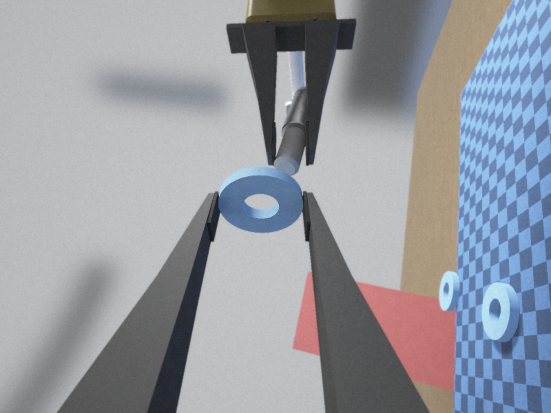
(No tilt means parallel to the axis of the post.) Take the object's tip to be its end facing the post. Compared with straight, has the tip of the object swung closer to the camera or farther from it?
farther
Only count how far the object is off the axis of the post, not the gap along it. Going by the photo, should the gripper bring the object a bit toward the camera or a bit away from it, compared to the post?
A bit away from the camera, 1.3 mm.
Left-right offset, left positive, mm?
7.5 mm
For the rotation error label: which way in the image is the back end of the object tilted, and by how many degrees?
Right, 12.1°
